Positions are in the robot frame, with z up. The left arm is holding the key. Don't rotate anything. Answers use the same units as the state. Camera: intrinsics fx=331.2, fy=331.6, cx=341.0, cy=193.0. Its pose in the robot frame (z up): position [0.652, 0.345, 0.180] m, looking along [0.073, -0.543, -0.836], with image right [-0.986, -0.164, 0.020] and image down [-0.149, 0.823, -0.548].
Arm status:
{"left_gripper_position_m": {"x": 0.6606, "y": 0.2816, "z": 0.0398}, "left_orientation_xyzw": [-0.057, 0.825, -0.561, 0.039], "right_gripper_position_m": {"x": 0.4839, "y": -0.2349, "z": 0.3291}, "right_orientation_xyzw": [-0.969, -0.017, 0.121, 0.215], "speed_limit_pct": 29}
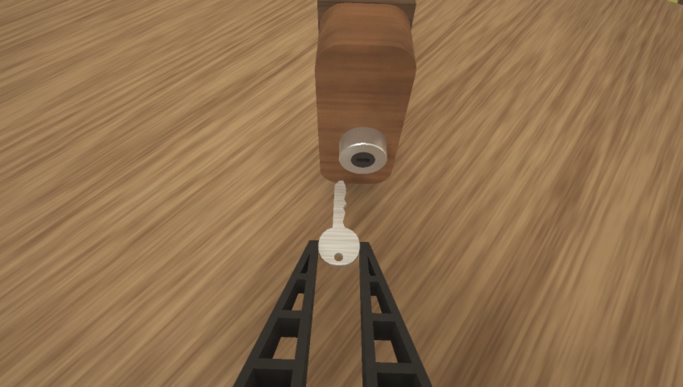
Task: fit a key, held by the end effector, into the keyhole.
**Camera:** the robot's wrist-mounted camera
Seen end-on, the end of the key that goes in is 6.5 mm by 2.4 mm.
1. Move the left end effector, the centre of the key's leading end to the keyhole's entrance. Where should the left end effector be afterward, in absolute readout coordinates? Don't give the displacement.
{"x": 0.6511, "y": 0.2711, "z": 0.0470}
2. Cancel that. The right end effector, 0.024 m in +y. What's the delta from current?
{"x": 0.0000, "y": 0.0240, "z": 0.0000}
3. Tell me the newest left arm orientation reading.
[-0.057, 0.825, -0.561, 0.039]
